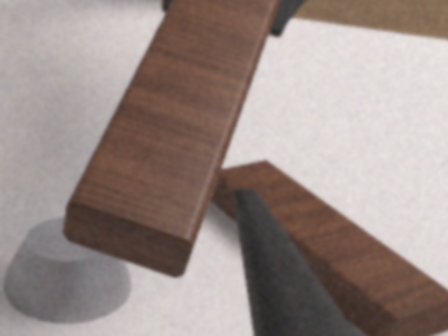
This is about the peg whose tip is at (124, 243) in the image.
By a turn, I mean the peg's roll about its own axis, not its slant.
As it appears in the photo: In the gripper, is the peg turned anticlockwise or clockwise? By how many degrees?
Clockwise, 6°
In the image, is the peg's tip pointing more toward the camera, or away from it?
Toward
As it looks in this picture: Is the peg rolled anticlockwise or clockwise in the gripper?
Clockwise
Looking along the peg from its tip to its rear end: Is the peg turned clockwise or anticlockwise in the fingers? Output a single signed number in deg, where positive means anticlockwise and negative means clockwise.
-6
